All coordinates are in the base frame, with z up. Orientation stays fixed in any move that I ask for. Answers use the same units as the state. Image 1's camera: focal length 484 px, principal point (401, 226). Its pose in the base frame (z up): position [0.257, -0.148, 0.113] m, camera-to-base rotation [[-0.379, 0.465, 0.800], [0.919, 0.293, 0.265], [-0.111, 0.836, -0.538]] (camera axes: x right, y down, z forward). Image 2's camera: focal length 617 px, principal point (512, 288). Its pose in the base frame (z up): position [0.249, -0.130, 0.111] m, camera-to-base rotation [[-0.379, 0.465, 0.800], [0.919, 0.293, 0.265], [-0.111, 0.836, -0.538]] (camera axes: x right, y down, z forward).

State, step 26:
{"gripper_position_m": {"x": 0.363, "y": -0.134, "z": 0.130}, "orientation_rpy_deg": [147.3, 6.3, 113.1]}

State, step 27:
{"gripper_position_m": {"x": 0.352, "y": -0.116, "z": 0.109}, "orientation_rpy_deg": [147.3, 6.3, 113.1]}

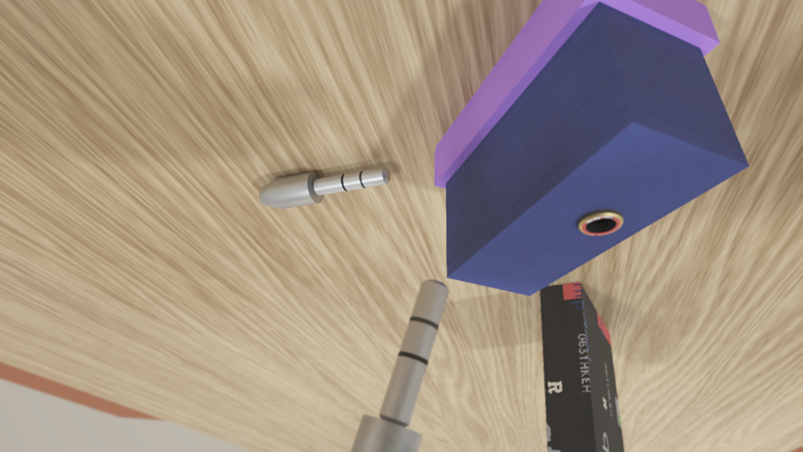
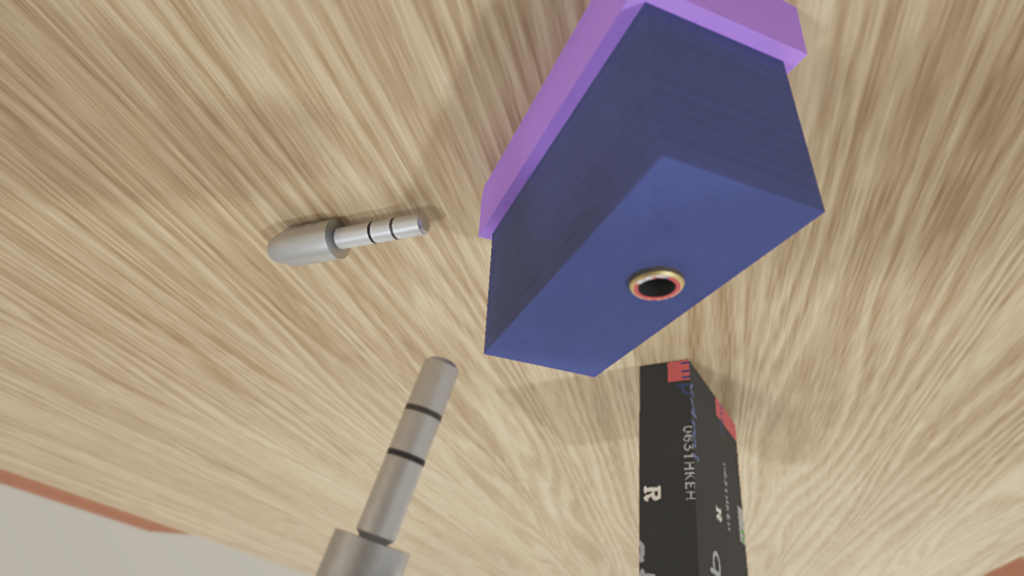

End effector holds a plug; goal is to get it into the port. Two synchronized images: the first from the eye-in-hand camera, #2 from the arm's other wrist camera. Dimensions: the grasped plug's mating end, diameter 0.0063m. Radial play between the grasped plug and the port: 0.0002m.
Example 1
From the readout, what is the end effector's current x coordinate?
0.352
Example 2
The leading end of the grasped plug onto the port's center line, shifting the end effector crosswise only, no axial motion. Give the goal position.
{"x": 0.335, "y": -0.084, "z": 0.107}
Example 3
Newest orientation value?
[147.3, 6.3, 113.1]
